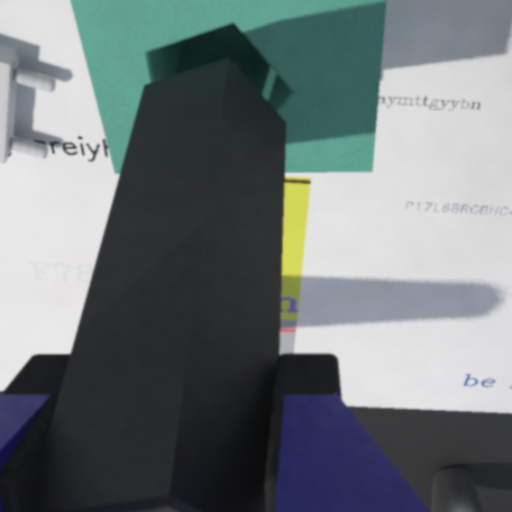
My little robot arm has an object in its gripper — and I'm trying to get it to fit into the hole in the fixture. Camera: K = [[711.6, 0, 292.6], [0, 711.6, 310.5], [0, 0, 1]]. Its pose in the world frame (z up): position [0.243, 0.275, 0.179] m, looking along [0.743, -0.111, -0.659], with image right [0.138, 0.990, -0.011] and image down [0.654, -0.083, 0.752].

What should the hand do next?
It's lined up and straight, so slide it straight in.

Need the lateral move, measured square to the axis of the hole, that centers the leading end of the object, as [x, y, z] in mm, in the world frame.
[0.0, 0.0, 0.0]

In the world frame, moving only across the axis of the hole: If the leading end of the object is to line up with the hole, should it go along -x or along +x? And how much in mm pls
0.0 mm

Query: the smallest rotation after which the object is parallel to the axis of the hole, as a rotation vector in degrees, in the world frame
[0, 0, 0]
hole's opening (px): (216, 93)
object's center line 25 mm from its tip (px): (200, 200)
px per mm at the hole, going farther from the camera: 4.1
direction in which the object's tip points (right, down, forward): [0.01, -0.75, 0.66]
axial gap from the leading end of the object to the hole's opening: 10.1 mm
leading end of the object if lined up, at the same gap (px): (212, 121)
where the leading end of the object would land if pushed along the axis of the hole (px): (216, 93)
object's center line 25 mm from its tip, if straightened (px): (200, 200)
